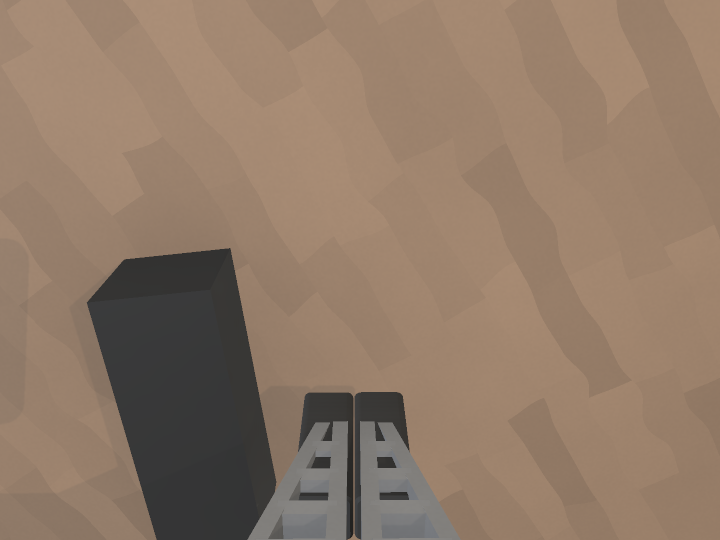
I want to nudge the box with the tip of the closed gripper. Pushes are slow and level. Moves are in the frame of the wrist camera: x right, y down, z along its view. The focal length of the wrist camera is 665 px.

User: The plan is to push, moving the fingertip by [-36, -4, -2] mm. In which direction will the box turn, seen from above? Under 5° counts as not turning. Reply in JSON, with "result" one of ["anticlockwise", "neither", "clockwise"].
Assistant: {"result": "anticlockwise"}
